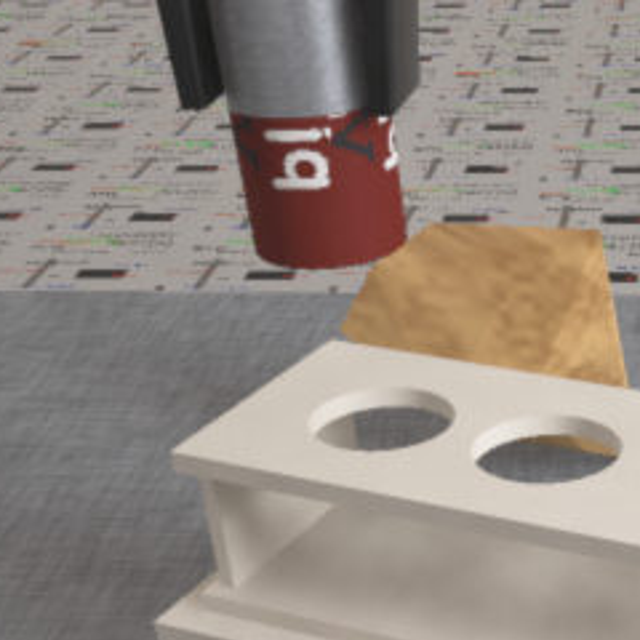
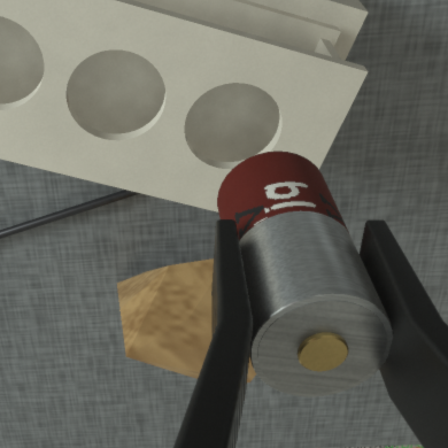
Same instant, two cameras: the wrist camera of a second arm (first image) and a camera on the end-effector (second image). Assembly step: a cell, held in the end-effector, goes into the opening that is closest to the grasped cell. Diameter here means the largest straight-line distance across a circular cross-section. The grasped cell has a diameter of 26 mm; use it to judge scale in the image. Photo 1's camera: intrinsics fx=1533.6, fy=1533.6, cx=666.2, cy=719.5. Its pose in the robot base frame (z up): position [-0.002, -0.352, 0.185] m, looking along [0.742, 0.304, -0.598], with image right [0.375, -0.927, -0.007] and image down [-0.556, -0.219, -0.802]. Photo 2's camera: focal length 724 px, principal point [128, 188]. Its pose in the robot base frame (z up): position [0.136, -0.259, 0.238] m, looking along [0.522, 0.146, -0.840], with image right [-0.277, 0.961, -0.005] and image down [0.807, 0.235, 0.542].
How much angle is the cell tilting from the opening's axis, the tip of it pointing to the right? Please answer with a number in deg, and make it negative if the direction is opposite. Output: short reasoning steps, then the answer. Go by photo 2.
Tip at [271, 197]
50 mm back along its center line: [321, 349]
If it were straight, that would be at [315, 349]
The difference has a component of 6.3 px to the right
At about 5.62 px/mm, that's 6.3 / 5.62 = 1.1 mm
Its back end leans asin(1.1 / 50) = 1° that way, so its tip points to the left
Answer: -1

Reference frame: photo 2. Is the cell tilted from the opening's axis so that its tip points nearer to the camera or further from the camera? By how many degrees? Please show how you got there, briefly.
Tip at [271, 197]
50 mm back along its center line: [321, 349]
If it were straight, that would be at [315, 349]
The difference has a component of 1.7 px further from the camera
At about 3.9 px/mm, that's 1.7 / 3.9 = 0.4 mm
Its back end leans asin(0.4 / 50) = 0° that way
Answer: 0 degrees

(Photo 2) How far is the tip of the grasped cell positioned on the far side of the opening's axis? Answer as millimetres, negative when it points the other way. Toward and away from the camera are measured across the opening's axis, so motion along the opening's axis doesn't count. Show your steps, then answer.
Photo 2: tip at [271, 197], opening at [233, 127]
Photo 1: tip at [332, 244], opening at [382, 418]
Let g be the gap along the axis, d the offset away from photo 2's camera, and s the offset to the right in photo 2
s ≈ 4.7 mm
In photo 2 it looks 18.4 mm out along the axis: 0.48 g + 0.87 d - 0.02 s = 18.4
In photo 1 it looks 29.9 mm out along the axis: 0.91 g + 0.42 d = 29.9
Solving: g = 30.9 mm, d = 4.2 mm
Answer: 4.2

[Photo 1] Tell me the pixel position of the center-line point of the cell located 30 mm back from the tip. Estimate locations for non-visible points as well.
[302, 60]

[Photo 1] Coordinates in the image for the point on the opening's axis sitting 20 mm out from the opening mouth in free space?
[369, 313]

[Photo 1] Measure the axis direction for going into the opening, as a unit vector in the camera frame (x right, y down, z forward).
[0.01, 0.80, 0.60]

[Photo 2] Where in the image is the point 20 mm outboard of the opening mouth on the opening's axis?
[242, 165]

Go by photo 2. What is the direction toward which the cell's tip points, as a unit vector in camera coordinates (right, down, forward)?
[-0.02, -0.54, 0.84]

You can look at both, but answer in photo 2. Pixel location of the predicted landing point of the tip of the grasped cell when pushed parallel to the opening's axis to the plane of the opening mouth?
[252, 134]

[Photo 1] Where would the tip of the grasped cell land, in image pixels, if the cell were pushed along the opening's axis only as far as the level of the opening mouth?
[355, 411]
